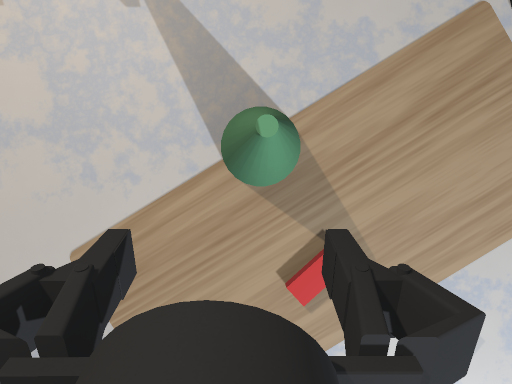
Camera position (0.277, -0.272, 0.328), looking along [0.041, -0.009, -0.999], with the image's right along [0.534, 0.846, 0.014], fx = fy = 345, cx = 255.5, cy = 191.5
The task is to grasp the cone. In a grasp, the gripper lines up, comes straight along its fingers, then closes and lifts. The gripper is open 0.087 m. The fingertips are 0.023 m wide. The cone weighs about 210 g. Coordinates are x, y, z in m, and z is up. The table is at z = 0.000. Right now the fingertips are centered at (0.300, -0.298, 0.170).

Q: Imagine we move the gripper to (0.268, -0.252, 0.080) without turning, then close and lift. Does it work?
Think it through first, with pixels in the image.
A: Open fingertips: (206, 152) and (327, 153)
Their height above the table: 0.080 m
Way in: clear.
The fingers overlap it by 0.029 m from their tips.
Width at the pads: 0.034 m
Once gripped, the pads press on it about 15° from head-on.
Weight: about 210 g
Center of mass: (262, 142)
The pads can hold that.
Answer: Yes

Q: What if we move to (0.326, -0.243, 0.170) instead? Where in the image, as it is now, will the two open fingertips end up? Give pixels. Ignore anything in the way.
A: (265, 235) and (453, 235)

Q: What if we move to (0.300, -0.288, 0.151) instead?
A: (163, 233) and (332, 233)

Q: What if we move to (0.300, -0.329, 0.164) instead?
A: (84, 282) and (266, 282)

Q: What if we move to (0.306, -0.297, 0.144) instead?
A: (157, 248) and (320, 248)
